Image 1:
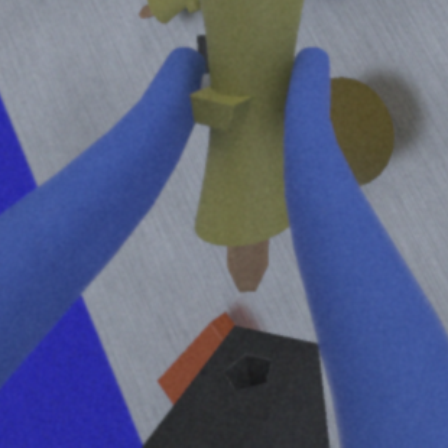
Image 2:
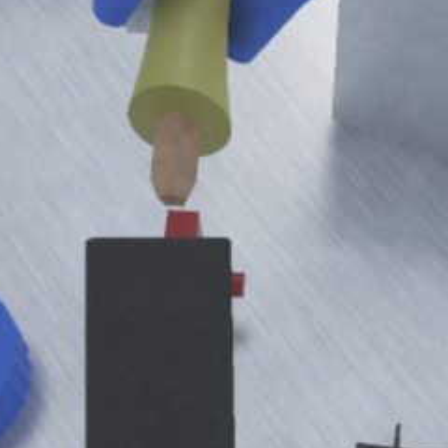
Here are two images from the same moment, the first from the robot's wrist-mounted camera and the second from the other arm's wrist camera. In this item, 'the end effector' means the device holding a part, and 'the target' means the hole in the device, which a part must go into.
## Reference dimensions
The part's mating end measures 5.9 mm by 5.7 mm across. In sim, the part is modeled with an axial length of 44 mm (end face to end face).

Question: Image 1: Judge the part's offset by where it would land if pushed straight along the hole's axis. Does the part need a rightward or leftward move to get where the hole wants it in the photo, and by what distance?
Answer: Leftward, 1.4 mm
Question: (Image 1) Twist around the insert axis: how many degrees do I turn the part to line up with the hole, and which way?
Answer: 5.4°, counterclockwise
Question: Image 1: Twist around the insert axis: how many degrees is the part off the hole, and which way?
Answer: 5.4°, clockwise
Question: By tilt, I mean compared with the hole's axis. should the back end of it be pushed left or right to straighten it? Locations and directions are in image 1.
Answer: left
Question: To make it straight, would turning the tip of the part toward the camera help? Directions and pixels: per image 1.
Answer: No
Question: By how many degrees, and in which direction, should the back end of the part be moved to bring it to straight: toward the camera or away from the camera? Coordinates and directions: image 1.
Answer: 2.1°, toward the camera
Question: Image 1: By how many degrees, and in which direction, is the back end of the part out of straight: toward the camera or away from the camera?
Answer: 2.1°, away from the camera
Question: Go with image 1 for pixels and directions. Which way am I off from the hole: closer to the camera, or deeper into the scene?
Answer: Deeper into the scene.
